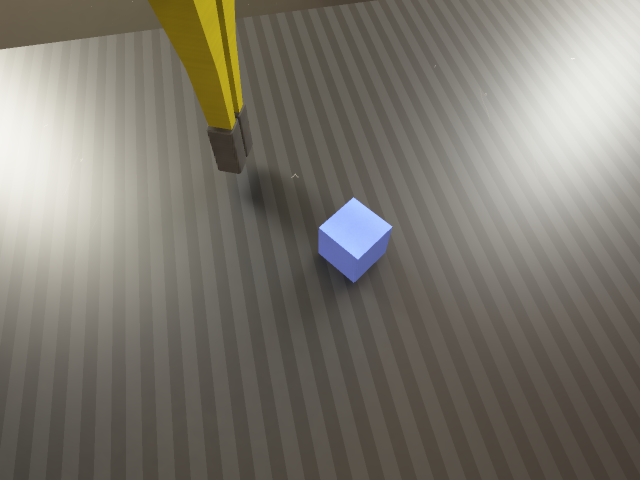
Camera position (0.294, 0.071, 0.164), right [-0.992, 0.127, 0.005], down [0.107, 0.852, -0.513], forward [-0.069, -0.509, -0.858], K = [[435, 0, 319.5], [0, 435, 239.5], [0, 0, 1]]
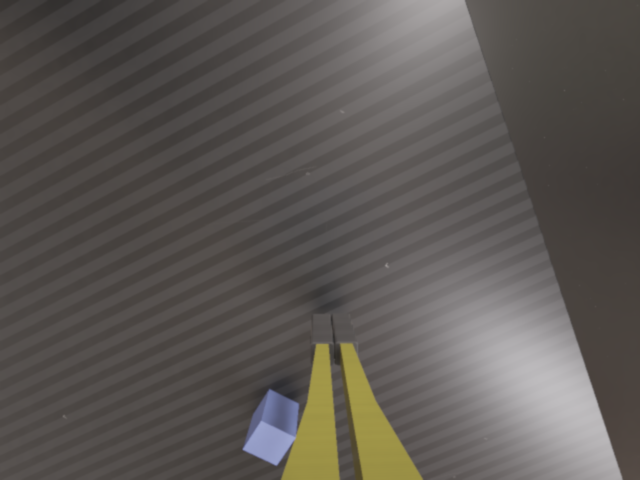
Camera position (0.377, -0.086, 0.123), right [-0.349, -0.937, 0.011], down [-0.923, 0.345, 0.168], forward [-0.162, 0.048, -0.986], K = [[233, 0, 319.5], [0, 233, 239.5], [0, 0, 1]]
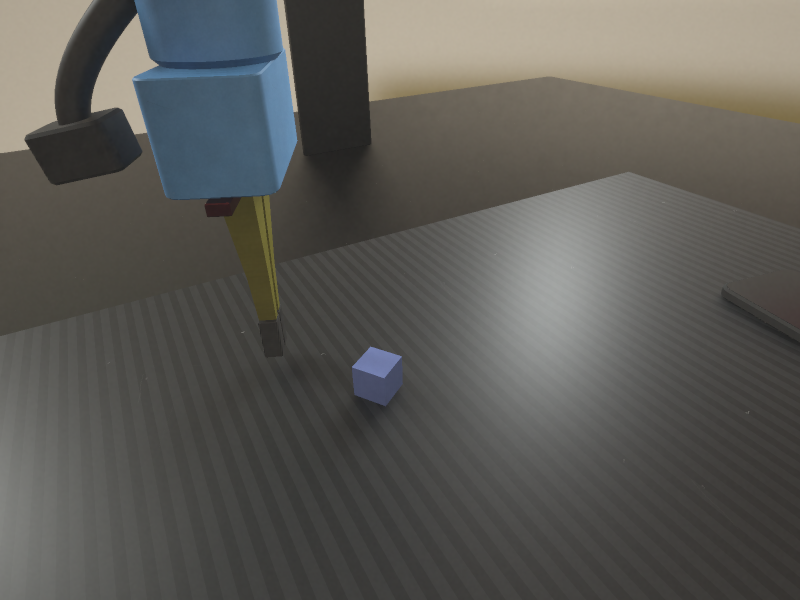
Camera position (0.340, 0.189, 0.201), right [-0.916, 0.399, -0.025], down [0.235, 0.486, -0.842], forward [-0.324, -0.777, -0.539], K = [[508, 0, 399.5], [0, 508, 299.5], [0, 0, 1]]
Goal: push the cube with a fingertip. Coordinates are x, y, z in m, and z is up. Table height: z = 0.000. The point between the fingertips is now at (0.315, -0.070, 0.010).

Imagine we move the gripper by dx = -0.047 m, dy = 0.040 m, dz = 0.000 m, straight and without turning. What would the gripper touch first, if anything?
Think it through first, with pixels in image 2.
Path of the gripper's tip: (330, 323) to (293, 418)
Height above the table: 0.010 m to 0.010 m
After 0.052 m, a finger hits the cube at (279, 430).
Answer: The cube

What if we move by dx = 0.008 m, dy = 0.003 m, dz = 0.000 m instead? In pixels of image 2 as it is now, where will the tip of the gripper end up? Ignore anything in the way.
(320, 311)
